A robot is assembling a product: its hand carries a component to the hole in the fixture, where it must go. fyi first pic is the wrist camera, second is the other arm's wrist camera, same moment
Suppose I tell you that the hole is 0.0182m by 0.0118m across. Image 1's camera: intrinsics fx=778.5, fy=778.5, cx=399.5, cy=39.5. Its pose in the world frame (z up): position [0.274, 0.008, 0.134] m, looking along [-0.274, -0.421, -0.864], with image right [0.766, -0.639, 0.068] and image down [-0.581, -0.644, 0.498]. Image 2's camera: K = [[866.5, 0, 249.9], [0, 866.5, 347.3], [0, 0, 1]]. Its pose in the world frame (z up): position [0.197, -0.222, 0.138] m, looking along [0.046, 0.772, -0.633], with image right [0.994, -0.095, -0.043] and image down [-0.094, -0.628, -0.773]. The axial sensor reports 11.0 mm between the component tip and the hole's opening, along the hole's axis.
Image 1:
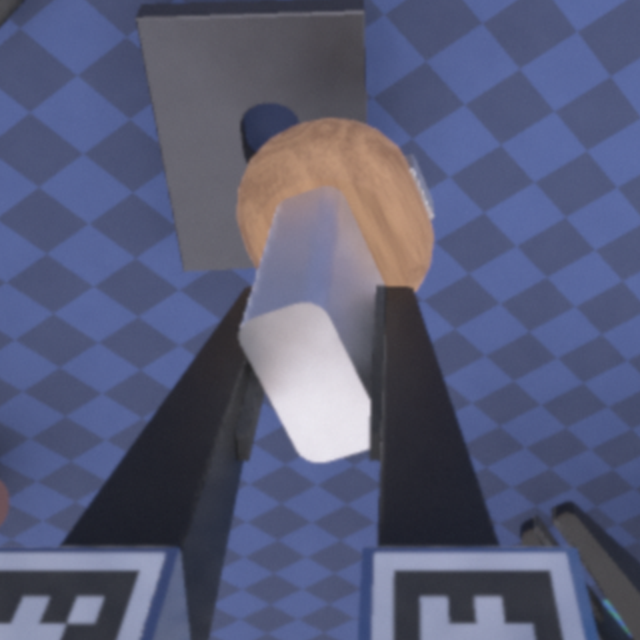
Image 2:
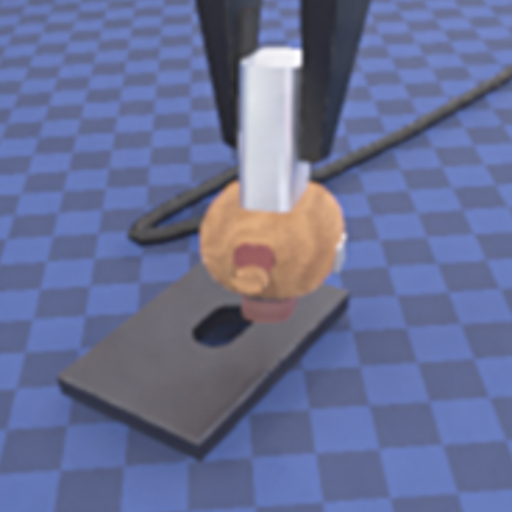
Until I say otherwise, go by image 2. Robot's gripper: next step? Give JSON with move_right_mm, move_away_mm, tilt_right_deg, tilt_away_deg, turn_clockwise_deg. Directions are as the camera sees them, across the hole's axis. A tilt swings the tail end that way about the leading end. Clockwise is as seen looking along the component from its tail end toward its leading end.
{"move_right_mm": -11.3, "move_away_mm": 8.8, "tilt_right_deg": -4, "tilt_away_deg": -12, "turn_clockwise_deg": 21}
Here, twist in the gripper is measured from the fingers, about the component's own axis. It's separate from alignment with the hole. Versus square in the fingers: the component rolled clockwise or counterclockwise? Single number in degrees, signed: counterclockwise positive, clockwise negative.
+21
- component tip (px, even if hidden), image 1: [343, 174]
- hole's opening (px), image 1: [271, 140]
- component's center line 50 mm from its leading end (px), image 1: [316, 357]
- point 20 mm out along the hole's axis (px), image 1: [263, 208]
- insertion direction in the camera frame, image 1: [-0.07, -0.50, 0.86]
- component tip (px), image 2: [270, 307]
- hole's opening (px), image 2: [223, 325]
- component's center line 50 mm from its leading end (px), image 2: [278, 82]
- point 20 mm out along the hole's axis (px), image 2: [218, 256]
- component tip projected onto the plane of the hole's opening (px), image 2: [271, 345]
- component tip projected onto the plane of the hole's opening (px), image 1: [343, 138]
